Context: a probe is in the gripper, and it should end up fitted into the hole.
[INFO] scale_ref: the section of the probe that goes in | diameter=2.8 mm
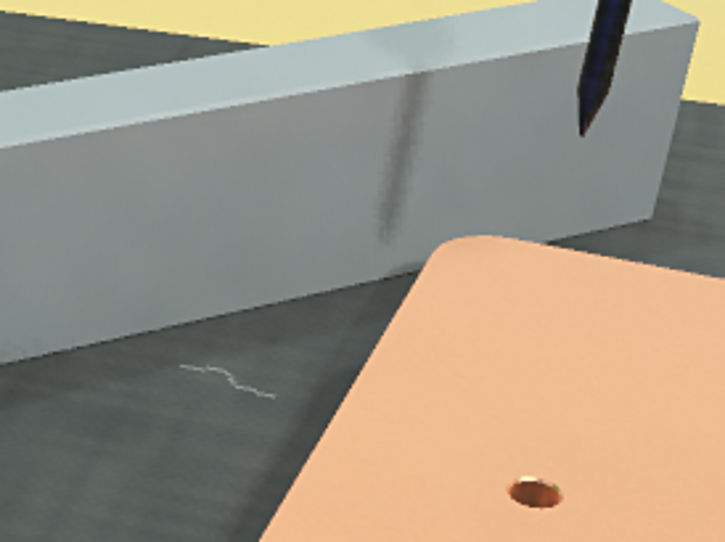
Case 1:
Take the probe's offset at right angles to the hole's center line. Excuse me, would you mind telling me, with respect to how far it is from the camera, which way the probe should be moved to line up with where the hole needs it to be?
Nearer the camera
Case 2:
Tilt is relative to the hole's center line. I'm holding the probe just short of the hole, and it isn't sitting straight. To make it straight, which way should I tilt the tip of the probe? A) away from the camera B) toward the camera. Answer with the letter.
A
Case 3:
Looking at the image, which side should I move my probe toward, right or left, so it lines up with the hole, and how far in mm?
Right, 2.9 mm
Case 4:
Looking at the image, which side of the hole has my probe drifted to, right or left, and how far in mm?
Left, 2.9 mm
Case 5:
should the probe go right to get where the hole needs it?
yes
